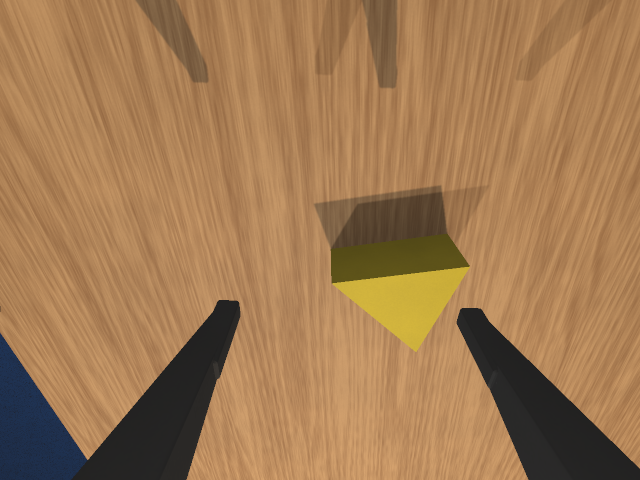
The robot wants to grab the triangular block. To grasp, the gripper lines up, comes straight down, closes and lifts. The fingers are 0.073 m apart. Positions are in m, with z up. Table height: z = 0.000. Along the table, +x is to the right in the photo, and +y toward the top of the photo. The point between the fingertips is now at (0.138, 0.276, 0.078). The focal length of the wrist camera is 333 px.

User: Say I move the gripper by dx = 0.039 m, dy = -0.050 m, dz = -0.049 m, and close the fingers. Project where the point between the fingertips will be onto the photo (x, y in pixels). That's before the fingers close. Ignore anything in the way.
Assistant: (412, 323)

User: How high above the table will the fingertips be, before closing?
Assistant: 0.029 m

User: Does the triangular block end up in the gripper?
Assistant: No.
